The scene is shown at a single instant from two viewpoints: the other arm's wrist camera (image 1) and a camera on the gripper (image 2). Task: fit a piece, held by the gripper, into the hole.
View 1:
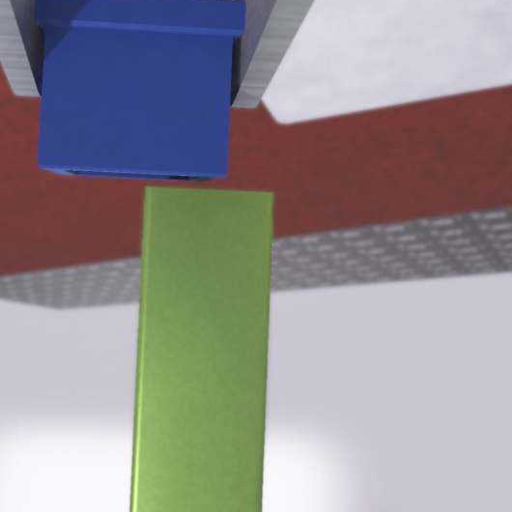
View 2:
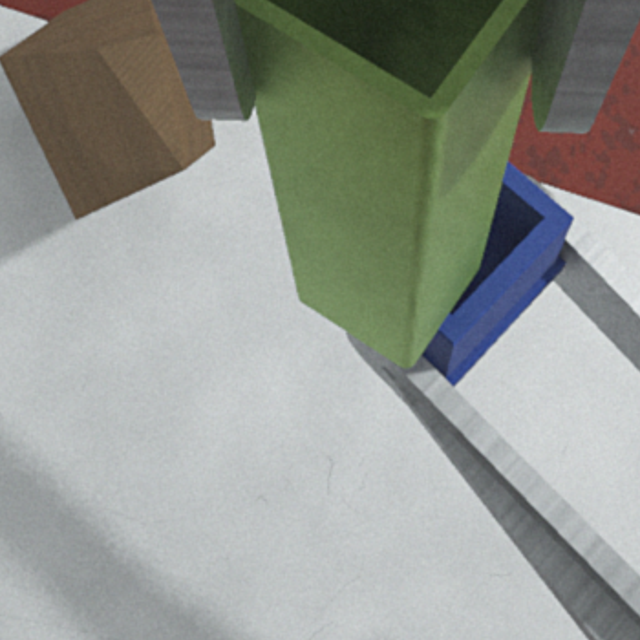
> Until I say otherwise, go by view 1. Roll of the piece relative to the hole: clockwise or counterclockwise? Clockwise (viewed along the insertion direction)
counterclockwise
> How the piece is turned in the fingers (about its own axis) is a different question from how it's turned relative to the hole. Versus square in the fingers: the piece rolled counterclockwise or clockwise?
clockwise
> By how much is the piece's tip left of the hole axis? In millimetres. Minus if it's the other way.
-13.3
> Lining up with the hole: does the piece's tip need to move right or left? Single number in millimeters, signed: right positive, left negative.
-13.3
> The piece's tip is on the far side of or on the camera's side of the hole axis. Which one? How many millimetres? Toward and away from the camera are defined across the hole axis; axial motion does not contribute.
0.4 mm to the far side
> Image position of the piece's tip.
(210, 190)
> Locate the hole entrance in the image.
(132, 175)
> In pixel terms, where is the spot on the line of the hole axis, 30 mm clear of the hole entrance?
(123, 355)
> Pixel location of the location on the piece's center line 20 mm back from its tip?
(205, 310)
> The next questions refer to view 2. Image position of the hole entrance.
(446, 220)
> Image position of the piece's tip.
(389, 279)
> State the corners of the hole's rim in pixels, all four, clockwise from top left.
(347, 222), (441, 130), (545, 217), (452, 315)
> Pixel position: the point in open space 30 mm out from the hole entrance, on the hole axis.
(460, 134)
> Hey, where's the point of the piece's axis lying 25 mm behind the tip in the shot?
(391, 217)
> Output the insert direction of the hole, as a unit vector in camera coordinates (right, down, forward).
[-0.05, 0.35, 0.94]
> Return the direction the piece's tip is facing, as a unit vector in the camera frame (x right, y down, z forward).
[-0.05, 0.35, 0.94]
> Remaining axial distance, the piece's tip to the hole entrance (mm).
1.9 mm
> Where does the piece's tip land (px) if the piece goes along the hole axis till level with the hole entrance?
(389, 283)
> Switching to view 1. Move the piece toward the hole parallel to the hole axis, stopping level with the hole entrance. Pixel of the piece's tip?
(210, 179)
